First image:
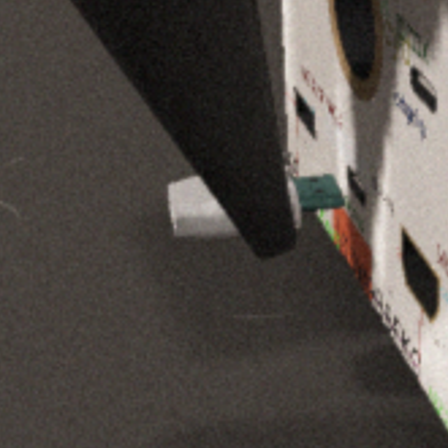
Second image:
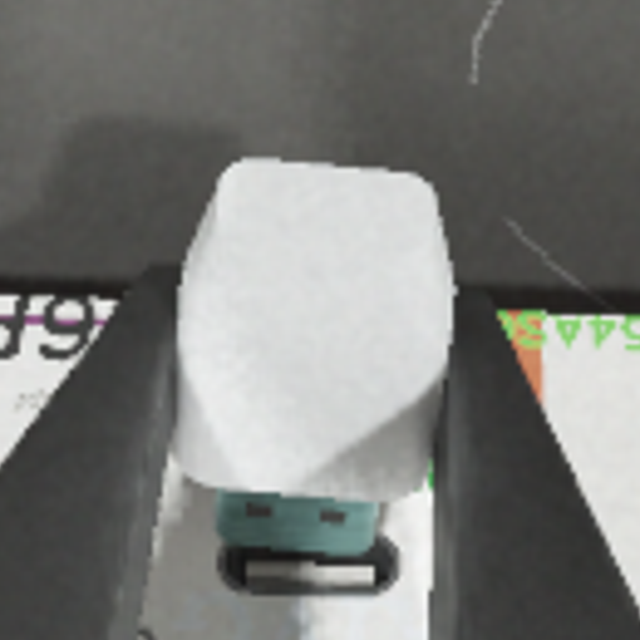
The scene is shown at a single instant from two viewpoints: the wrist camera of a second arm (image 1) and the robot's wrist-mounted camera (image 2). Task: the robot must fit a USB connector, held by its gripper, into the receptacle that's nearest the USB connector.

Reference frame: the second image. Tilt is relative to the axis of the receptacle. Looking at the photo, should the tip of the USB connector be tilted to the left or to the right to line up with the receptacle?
To the right.
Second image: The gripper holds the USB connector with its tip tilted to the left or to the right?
The tip is tilted to the left.
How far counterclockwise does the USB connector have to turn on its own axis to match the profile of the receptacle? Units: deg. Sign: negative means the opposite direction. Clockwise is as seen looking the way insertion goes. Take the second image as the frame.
0
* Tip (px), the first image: (338,190)
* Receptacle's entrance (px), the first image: (355,185)
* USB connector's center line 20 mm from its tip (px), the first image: (204,206)
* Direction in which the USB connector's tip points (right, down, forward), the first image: [0.99, -0.13, 0.05]
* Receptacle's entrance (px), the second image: (309,562)
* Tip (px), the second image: (294,530)
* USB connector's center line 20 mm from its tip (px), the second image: (319,274)
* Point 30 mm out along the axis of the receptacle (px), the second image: (290,167)
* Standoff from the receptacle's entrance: 3 mm
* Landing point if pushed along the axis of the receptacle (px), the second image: (296,562)
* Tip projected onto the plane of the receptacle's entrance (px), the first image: (357,187)
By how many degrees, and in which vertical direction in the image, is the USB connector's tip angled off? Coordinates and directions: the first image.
2° down
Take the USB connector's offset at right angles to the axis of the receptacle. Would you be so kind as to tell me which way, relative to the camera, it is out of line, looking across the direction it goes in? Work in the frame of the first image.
Toward the camera
